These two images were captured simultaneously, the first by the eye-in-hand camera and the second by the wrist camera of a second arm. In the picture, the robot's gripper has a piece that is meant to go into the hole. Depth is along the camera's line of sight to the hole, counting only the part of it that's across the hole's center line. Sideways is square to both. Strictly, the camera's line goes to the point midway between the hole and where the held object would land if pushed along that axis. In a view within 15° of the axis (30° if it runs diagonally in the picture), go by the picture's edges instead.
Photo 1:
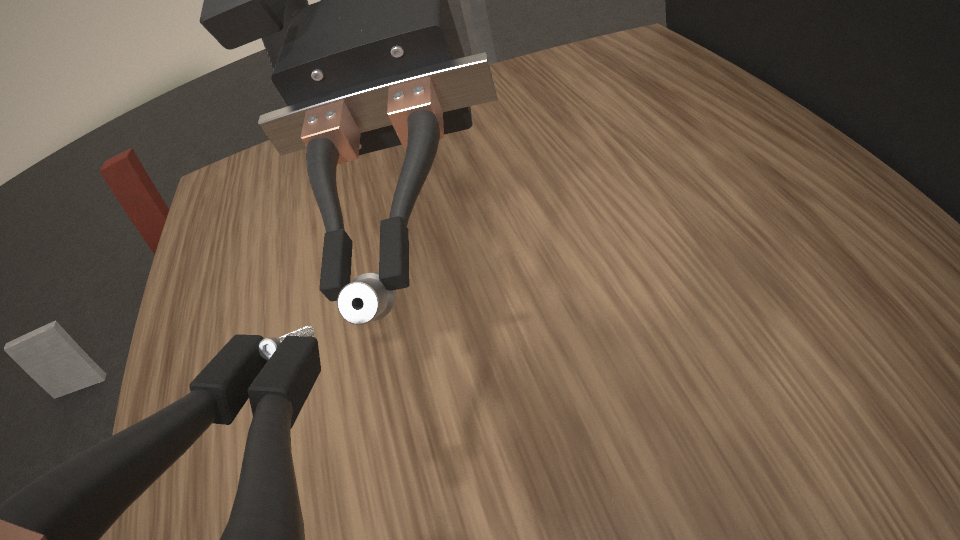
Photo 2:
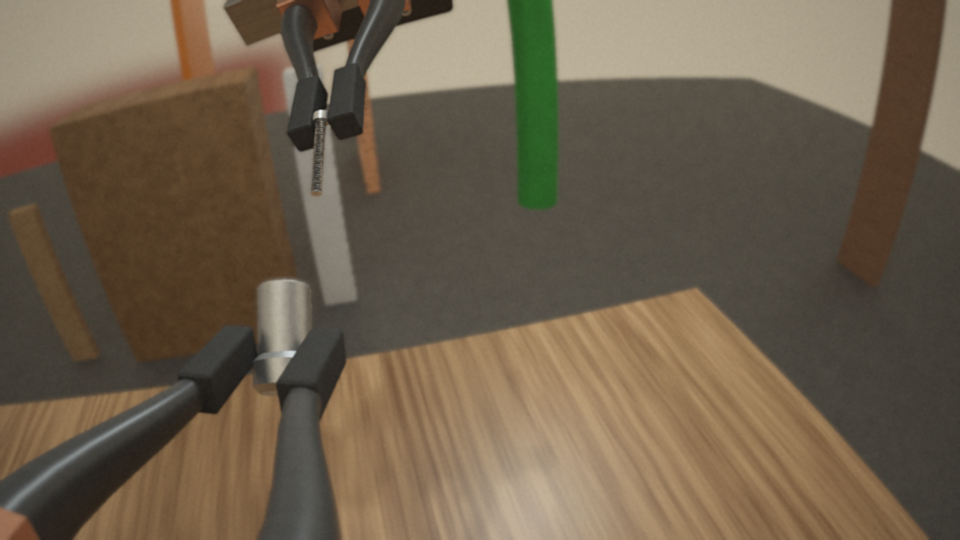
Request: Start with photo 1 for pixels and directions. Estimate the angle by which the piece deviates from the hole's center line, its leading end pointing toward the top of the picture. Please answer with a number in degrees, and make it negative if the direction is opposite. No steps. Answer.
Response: -2

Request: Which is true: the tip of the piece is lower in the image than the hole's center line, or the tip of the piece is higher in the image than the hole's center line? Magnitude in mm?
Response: lower, 0.6 mm

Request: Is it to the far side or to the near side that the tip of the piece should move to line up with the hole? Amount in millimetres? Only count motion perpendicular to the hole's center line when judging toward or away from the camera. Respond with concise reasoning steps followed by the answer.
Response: Photo 1: leading end at [309, 331], hole at [357, 303]
Photo 2: leading end at [316, 194], hole at [283, 287]
Let g be the gap along the axis, d the offset away from photo 1's camera, and s the offset downward in photo 1
s ≈ 0.6 mm
In photo 1 it looks 13.9 mm out along the axis: 0.26 g + 0.97 d - 0.01 s = 13.9
In photo 2 it looks 22.9 mm out along the axis: 0.96 g + 0.01 d - 0.3 s = 22.9
Solving: g = 24.0 mm, d = 7.9 mm
Final answer: near side, 7.9 mm

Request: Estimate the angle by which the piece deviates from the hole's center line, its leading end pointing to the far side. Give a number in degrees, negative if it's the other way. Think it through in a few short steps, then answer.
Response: If it were straight, the piece would be seen about 21° from end-on
It's seen about 24° from end-on
Its back end leans 24 - 21 = 3° to the far side, so its leading end points to the near side
Final answer: -3
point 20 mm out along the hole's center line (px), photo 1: [339, 313]
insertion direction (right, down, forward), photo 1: [0.02, -0.04, 1.00]
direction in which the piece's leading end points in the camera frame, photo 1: [0.08, -0.04, 1.00]
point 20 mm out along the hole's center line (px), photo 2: [284, 208]
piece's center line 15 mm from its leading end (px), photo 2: [319, 141]
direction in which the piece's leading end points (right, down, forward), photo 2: [0.06, 0.95, -0.31]
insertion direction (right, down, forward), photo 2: [0.12, 0.94, -0.32]
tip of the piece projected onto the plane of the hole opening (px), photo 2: [317, 287]
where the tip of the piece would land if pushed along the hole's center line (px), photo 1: [335, 317]
